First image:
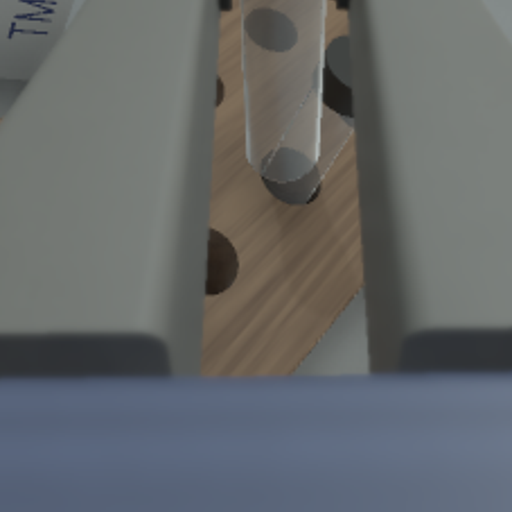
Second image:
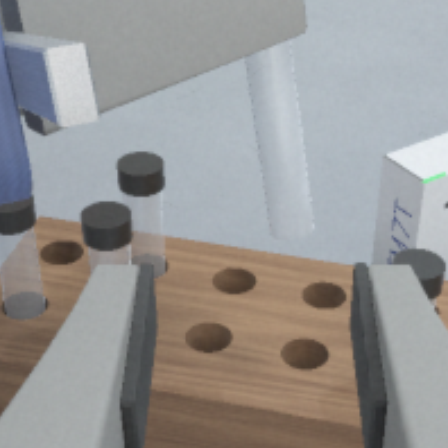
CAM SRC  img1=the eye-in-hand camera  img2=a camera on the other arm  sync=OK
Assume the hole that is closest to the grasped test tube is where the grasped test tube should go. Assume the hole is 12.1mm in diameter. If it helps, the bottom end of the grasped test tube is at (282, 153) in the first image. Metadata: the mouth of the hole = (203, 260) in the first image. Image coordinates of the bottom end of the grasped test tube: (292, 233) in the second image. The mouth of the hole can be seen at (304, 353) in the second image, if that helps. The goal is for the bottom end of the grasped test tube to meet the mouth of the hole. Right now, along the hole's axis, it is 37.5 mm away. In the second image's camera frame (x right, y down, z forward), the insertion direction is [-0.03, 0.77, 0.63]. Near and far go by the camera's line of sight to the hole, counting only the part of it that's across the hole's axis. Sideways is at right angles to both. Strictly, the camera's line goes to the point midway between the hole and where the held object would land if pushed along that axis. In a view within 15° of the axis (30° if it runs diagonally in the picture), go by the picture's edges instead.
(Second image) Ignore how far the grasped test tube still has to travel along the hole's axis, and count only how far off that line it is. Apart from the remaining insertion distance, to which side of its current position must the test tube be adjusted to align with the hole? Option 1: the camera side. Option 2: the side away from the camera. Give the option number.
2
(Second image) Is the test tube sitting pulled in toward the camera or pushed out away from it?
Pulled in toward the camera, 2.4 mm.
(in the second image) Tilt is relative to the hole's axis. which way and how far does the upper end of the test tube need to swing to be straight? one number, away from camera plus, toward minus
-17°
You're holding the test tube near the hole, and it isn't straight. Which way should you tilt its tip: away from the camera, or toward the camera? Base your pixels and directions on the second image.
away
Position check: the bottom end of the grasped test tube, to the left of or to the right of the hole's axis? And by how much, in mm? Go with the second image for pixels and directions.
Left, 4.4 mm
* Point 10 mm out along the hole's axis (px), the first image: (222, 227)
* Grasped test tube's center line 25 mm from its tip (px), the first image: (283, 29)
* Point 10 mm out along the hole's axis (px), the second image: (306, 322)
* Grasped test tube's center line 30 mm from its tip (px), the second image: (274, 100)
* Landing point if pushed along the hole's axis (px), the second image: (287, 359)
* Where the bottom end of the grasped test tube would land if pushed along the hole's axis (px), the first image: (202, 289)
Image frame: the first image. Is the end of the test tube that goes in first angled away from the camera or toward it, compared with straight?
away
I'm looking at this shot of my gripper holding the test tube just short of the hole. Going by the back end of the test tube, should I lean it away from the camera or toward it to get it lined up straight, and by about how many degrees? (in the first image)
Away from the camera, 10°
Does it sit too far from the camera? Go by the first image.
No.
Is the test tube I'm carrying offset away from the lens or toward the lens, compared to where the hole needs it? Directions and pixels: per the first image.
It's offset toward the lens.
